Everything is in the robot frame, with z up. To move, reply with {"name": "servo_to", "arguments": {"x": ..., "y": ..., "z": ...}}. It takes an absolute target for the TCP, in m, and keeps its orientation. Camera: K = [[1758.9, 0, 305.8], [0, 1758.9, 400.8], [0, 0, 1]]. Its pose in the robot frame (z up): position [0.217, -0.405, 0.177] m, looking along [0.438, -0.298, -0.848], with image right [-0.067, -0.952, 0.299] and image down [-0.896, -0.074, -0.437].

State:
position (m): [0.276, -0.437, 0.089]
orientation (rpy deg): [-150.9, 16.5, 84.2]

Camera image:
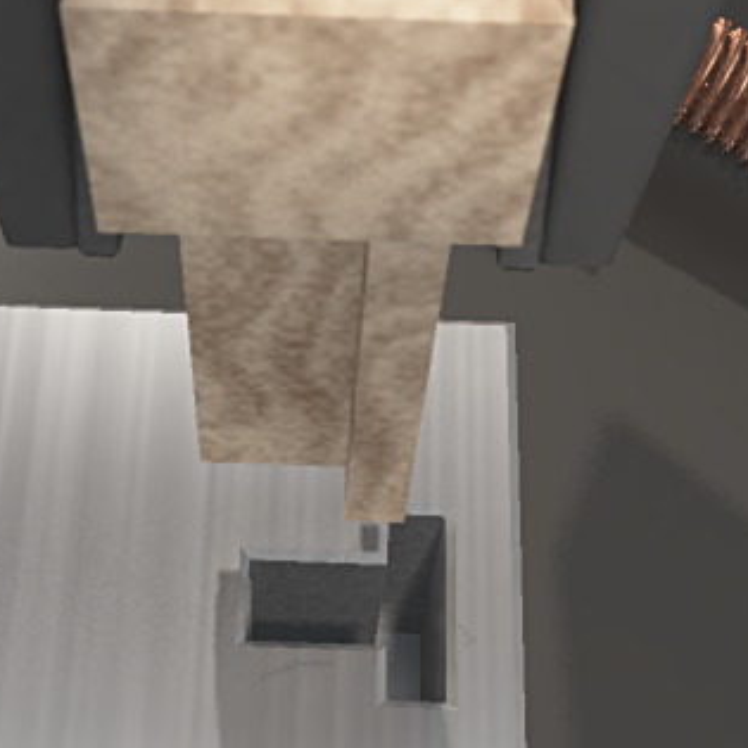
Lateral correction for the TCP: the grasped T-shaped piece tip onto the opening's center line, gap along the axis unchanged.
{"name": "servo_to", "arguments": {"x": 0.265, "y": -0.440, "z": 0.090}}
